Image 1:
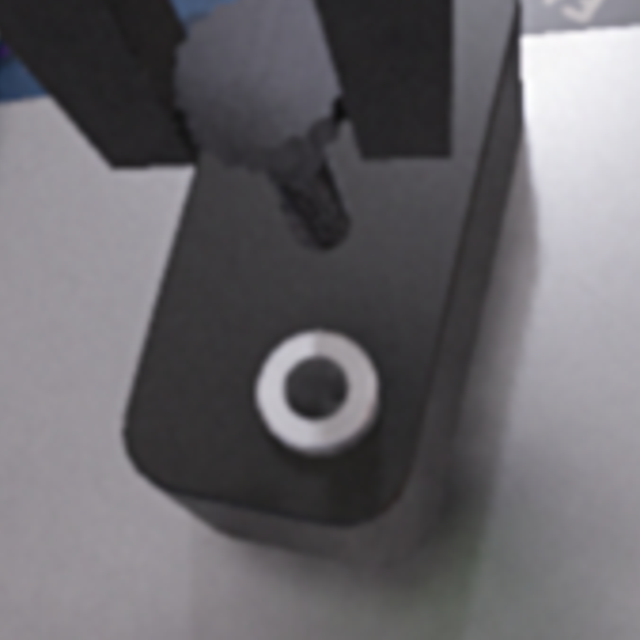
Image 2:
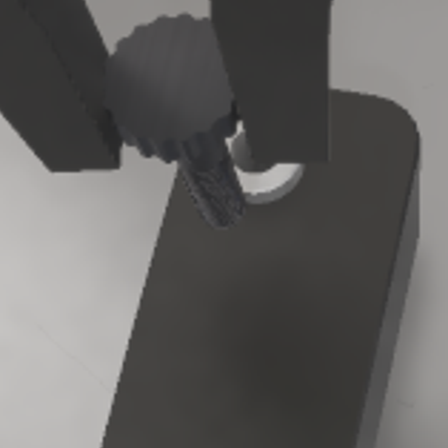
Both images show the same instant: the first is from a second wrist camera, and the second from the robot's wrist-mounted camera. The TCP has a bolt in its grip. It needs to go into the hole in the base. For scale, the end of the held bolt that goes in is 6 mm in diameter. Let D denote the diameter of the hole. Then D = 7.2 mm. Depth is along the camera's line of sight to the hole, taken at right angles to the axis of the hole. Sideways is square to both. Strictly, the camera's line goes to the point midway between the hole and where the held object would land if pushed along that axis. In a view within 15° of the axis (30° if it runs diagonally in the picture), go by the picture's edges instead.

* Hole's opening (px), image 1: (315, 388)
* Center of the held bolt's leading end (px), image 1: (322, 225)
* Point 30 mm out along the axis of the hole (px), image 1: (257, 294)
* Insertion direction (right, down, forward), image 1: [0.01, 0.27, 0.96]
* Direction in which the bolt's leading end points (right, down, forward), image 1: [0.01, 0.28, 0.96]
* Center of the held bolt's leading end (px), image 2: (222, 207)
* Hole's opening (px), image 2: (256, 149)
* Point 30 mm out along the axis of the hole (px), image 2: (223, 31)
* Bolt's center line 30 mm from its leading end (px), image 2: (176, 88)
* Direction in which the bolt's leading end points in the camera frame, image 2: [0.01, 0.28, 0.96]
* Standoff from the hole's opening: 11.6 mm
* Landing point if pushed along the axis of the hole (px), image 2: (236, 243)
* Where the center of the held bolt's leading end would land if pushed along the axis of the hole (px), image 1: (339, 265)
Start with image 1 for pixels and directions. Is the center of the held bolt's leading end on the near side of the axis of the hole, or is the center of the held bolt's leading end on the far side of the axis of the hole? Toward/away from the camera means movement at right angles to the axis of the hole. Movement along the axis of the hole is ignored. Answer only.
Far side
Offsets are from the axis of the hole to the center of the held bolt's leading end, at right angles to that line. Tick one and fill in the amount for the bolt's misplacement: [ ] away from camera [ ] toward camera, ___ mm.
Away from camera, 11.0 mm
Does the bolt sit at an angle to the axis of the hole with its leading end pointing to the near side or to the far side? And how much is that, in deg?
Near side, 1 degree
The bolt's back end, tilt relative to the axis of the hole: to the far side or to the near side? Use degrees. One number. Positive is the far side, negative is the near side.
1
